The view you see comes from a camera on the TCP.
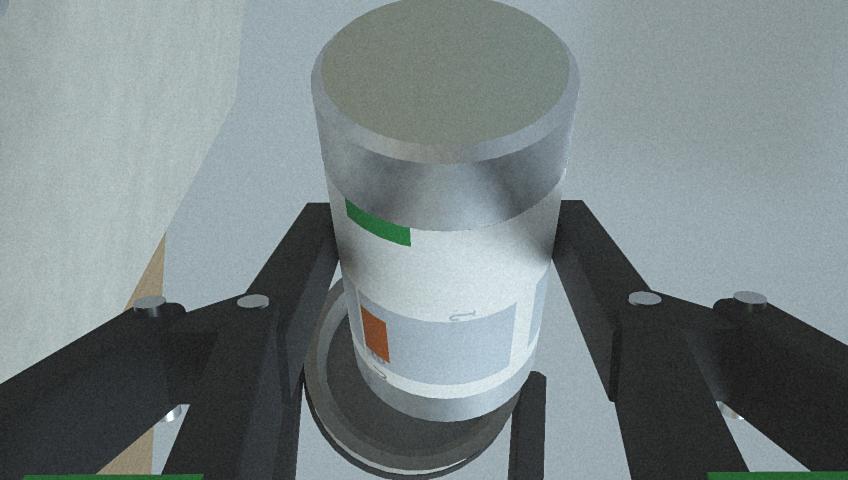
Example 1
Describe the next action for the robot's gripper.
Tilt the held can's tail end 5° to the right and 20° toward the bottom of the picture, pivoting on its leading end. Move the held can 6.6 mm to the left. Then slide it straight in.
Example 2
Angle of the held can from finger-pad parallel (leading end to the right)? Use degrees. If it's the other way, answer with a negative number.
0
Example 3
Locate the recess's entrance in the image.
[415, 355]
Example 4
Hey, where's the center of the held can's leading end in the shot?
[445, 343]
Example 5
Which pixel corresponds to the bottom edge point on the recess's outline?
[414, 448]
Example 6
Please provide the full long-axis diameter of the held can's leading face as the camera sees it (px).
164 px
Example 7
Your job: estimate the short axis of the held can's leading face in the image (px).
139 px
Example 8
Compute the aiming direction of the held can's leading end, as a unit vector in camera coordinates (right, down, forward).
[0.02, 0.66, 0.75]
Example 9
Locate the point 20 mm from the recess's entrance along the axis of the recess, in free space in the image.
[420, 338]
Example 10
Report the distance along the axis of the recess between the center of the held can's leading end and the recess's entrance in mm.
Can't tell exactly from nearly end-on: probably 0 to 22 mm. A look from the side would help.
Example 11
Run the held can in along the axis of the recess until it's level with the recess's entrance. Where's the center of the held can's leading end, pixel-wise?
[438, 356]
